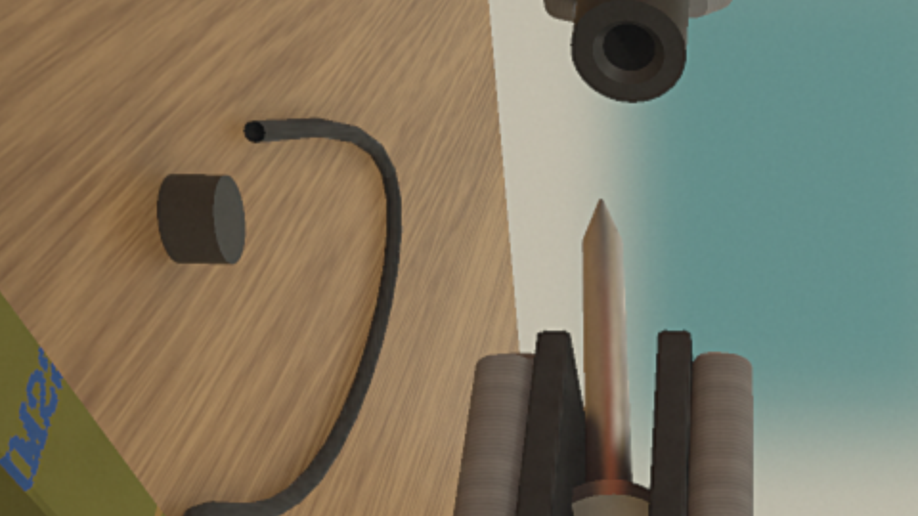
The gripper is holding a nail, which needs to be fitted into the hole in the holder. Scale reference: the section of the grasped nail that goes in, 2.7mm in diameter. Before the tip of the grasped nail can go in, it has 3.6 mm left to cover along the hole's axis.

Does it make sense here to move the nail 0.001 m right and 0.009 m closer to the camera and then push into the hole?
No. Swing the nail's back end 5° left and 3° closer to the camera, pivoting on its tip. Then make that move, and slide it straight in.
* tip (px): (601, 201)
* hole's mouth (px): (628, 53)
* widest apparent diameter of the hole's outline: 53 px
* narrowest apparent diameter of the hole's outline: 46 px
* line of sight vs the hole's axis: 33°
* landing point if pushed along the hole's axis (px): (604, 167)
